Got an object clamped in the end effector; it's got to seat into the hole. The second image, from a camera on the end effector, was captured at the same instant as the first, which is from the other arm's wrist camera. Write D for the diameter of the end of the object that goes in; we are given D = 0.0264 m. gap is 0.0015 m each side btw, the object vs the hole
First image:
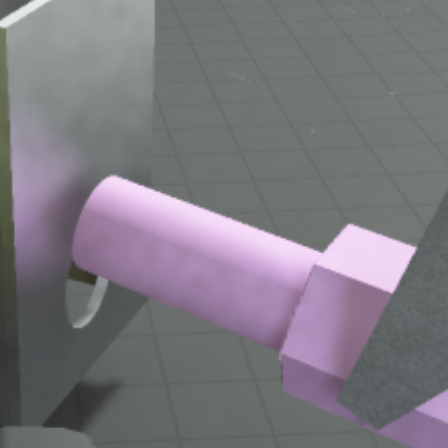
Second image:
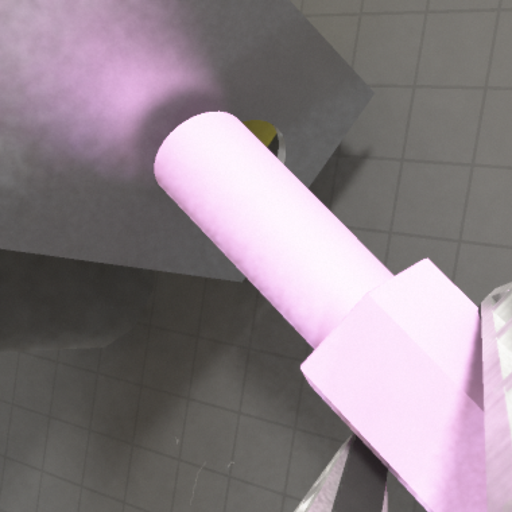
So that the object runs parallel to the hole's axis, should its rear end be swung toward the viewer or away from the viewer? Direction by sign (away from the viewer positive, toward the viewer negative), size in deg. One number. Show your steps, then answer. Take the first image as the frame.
If it were straight, the object would be seen about 68° from end-on
It's seen about 67° from end-on
Its rear end leans 68 - 67 = 1° toward the viewer, so its leading end points away from the viewer
Answer: +1
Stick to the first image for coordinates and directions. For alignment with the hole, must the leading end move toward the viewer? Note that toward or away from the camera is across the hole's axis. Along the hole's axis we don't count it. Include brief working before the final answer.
The first image: leading end at [98, 222], hole at [89, 276]
The second image: leading end at [202, 155], hole at [245, 166]
Let g be the gap along the axis, d the offset away from the first image's camera, and s the offset downward in the first image
s ≈ -14.8 mm
In the first image it looks -1.1 mm out along the axis: 0.93 g + 0.38 d + 0.01 s = -1.1
In the second image it looks 5.4 mm across the axis (down is positive): -0.94 d + 0.33 s = 5.4
Solving: g = 3.4 mm, d = -10.9 mm
Answer: No
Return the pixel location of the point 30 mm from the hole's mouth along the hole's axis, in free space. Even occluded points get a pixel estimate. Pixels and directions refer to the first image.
[191, 301]
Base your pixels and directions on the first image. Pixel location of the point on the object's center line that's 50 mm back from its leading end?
[271, 290]
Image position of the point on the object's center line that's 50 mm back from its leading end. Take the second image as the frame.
[333, 290]
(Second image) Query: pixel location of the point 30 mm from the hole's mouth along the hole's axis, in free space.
[311, 227]
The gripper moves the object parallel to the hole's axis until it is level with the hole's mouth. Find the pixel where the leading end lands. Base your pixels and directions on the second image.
[194, 148]
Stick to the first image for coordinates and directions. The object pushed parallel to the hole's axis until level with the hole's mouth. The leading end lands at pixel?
[86, 219]
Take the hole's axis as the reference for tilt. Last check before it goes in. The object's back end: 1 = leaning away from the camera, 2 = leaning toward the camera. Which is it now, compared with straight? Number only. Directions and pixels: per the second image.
1
